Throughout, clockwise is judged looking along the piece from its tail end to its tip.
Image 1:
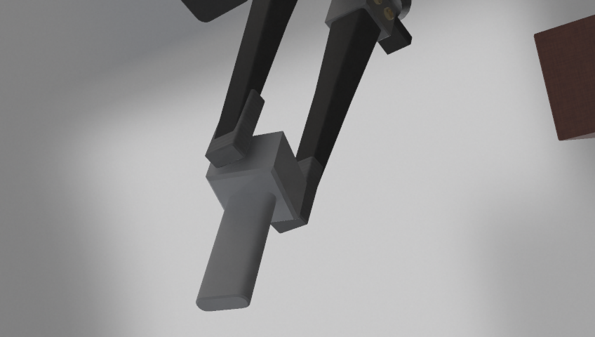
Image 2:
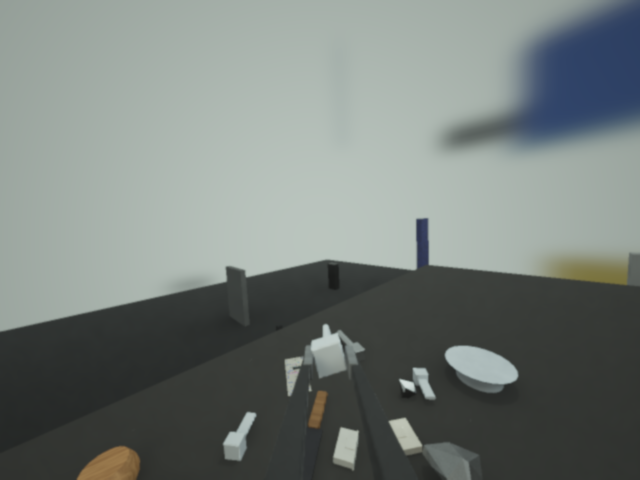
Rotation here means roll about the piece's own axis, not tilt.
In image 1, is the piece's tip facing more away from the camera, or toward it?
toward
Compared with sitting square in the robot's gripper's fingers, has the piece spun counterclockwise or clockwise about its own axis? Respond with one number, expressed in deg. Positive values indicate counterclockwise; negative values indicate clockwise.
17
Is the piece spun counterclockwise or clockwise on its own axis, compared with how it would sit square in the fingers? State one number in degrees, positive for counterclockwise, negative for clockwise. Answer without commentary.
17
